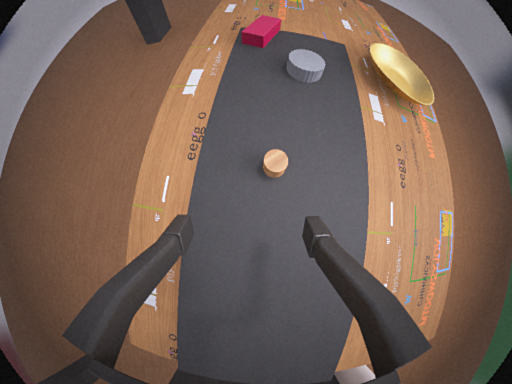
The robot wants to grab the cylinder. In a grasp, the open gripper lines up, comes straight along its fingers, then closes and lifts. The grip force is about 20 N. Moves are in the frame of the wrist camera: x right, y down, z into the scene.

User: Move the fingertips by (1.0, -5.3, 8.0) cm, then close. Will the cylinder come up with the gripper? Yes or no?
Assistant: Yes

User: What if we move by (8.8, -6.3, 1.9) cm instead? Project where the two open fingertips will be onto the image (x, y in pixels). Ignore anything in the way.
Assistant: (317, 137) and (388, 146)

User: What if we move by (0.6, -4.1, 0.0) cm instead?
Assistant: (201, 161) and (312, 163)
